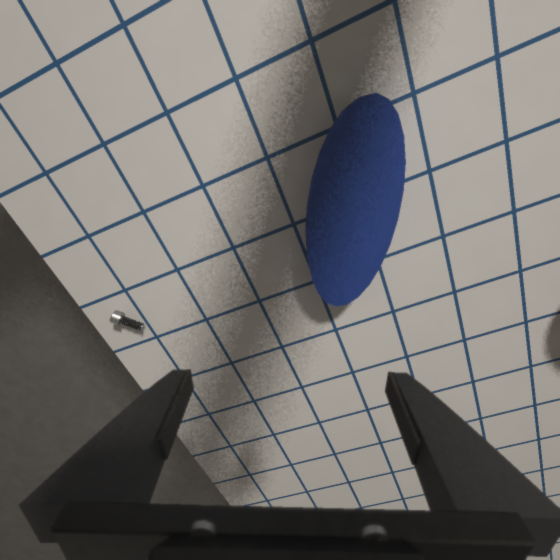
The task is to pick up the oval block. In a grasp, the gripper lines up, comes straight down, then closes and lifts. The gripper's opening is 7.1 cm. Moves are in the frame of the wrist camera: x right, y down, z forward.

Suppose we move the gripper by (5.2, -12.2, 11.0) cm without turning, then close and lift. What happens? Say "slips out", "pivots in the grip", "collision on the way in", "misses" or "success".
success

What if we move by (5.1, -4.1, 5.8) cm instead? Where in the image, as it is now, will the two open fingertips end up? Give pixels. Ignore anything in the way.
(313, 272) and (443, 273)

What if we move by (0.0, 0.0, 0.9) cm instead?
(198, 372) and (378, 374)

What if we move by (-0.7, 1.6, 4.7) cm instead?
(203, 382) and (341, 384)

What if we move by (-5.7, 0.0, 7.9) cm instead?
(135, 339) and (250, 340)
